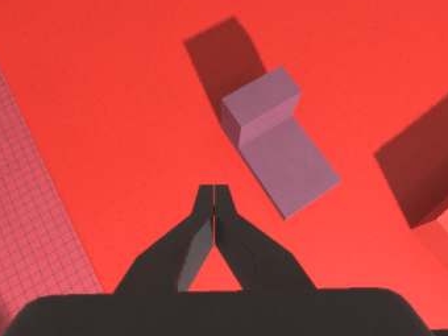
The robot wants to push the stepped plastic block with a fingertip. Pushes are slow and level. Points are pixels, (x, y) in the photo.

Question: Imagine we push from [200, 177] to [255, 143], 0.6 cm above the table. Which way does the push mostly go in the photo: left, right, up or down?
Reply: right

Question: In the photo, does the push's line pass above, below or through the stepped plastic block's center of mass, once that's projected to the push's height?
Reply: Through it

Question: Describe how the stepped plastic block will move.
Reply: It slides along with almost no turn.
